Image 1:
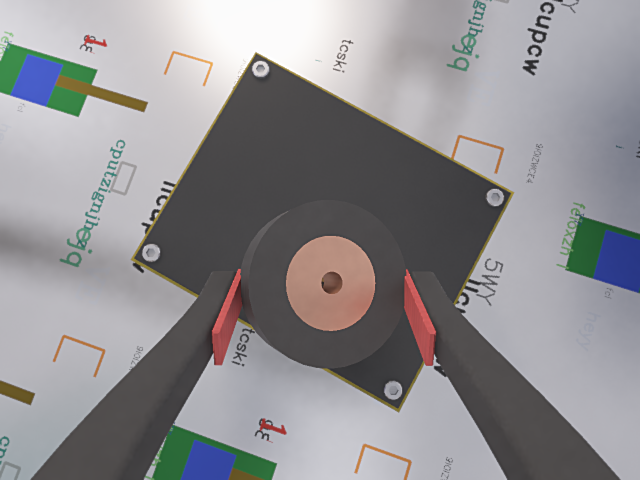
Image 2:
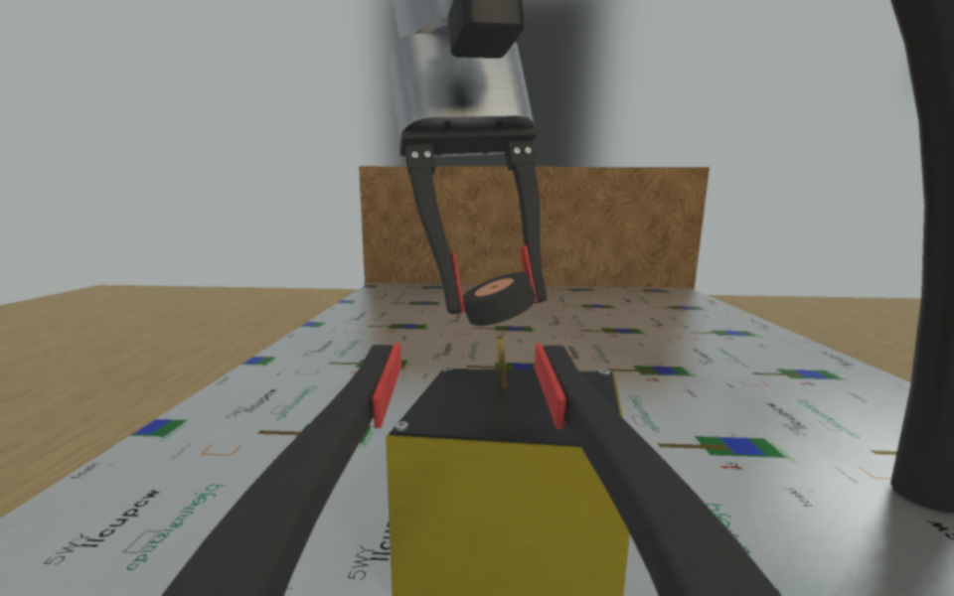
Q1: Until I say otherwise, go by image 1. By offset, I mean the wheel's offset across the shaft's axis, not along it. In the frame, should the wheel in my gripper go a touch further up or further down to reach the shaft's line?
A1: up

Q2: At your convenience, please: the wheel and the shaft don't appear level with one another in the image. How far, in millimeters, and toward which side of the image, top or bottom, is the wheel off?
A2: Toward the bottom, 2.3 mm

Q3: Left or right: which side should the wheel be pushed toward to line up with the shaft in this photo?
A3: right

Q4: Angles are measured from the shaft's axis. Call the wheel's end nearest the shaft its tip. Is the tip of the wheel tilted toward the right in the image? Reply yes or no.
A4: no

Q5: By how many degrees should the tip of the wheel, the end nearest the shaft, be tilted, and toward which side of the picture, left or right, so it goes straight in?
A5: 17.7° to the right
